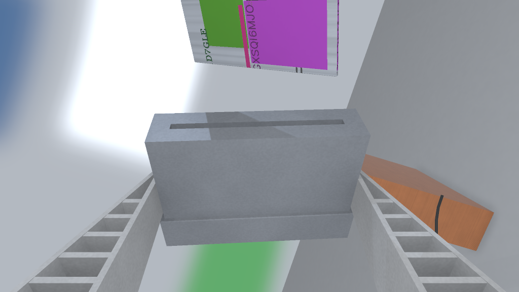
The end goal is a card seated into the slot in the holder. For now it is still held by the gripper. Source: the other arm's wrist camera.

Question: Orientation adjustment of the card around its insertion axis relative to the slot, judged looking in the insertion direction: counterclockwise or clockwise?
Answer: counterclockwise

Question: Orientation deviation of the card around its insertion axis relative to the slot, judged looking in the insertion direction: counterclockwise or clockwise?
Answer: clockwise

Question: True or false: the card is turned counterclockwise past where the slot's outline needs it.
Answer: False

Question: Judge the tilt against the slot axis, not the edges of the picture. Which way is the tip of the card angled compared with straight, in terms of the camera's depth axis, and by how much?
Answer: Toward the camera, 6°

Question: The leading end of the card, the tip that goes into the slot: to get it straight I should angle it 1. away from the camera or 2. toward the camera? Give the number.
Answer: 1

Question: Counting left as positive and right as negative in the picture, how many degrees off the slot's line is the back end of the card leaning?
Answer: 7°

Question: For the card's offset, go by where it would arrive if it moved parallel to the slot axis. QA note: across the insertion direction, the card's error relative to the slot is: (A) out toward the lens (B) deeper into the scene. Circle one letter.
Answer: B

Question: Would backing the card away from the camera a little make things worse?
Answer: Yes
